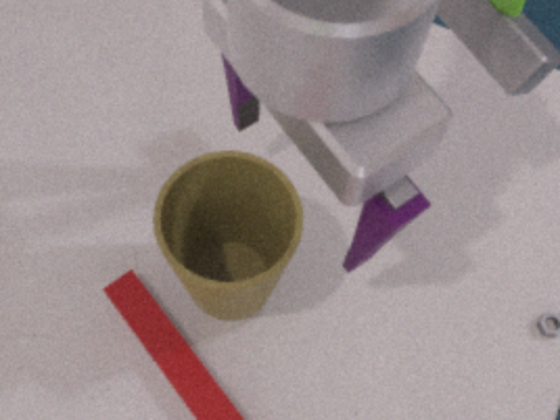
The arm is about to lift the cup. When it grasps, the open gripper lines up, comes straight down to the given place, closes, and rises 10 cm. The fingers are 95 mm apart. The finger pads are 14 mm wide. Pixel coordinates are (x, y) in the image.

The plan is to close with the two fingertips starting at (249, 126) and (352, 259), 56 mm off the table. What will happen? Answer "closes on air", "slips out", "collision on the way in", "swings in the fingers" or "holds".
closes on air
